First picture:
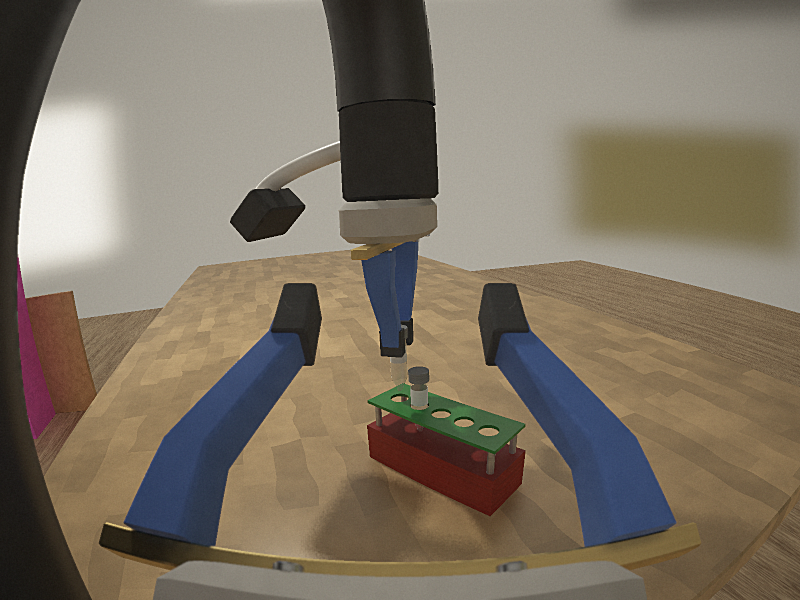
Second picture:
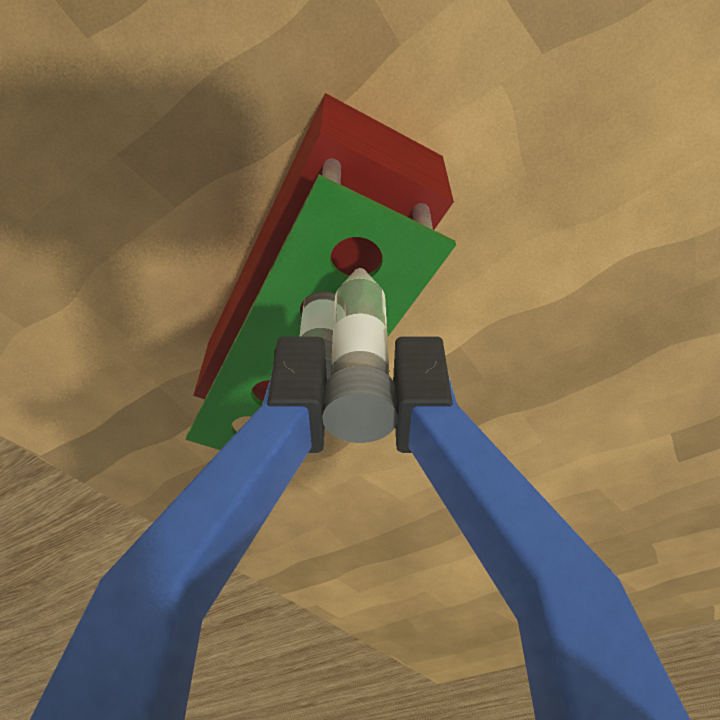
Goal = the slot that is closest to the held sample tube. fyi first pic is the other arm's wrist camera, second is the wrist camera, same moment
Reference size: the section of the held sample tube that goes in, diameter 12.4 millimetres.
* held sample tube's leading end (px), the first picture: (399, 390)
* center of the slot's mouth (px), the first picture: (399, 397)
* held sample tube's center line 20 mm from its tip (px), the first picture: (398, 365)
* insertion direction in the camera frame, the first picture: [0.04, 0.97, 0.24]
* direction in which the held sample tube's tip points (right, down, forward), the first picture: [0.04, 0.97, 0.24]
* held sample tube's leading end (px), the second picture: (360, 273)
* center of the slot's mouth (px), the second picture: (356, 259)
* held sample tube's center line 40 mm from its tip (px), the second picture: (360, 383)
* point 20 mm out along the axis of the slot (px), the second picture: (356, 306)
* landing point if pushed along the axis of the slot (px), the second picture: (360, 260)
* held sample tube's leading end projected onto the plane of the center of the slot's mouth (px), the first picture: (400, 397)
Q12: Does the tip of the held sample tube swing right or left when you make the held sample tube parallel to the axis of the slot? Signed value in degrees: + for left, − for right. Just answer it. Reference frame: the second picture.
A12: 0
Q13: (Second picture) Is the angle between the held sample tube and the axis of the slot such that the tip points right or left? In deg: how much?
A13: 0°
